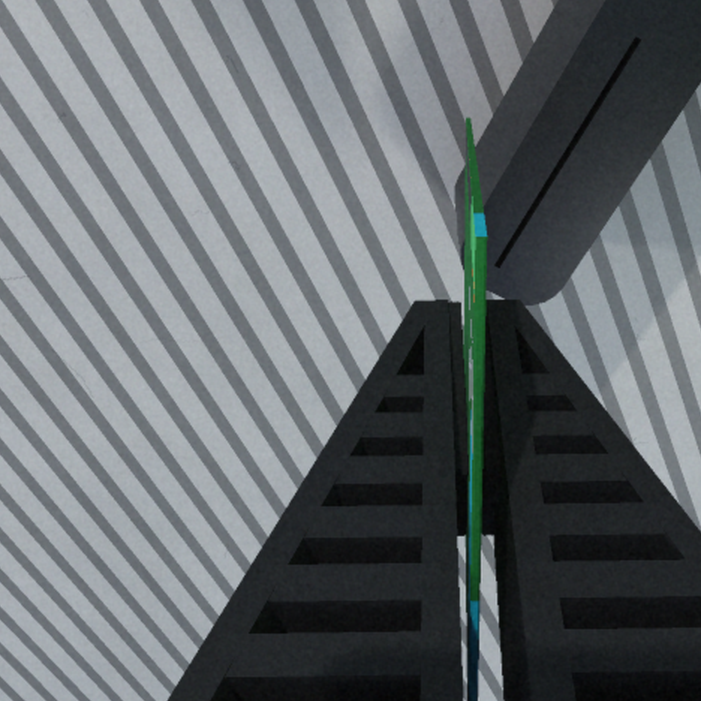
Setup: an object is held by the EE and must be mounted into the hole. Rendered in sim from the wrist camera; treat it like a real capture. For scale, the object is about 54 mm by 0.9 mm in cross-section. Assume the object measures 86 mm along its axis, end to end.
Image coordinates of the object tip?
(466, 253)
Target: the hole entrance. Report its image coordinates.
(562, 160)
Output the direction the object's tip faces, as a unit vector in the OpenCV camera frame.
[0.02, -0.31, 0.95]
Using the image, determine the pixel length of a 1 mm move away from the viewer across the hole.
4.6
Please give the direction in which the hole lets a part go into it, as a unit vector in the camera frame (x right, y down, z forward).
[-0.01, -0.42, 0.91]
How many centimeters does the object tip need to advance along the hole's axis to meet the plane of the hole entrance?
0.99 cm
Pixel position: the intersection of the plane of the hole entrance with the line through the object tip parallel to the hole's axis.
(464, 235)
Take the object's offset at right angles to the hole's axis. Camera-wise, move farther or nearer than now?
Nearer
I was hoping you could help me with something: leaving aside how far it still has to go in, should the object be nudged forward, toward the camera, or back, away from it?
forward
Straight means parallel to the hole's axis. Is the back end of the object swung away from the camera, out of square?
No
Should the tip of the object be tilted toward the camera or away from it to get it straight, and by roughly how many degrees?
Toward the camera, 7°
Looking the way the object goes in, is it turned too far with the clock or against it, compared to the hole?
Against it
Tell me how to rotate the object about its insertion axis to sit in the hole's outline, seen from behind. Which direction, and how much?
Clockwise, 28 degrees
